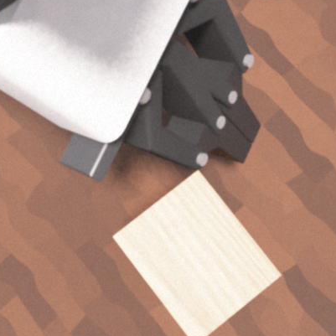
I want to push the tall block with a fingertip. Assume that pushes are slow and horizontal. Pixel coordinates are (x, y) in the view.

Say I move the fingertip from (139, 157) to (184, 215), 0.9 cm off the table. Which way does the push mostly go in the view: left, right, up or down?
down

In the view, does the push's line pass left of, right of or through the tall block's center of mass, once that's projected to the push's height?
Right of it

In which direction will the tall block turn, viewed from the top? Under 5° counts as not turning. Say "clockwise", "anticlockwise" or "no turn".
clockwise
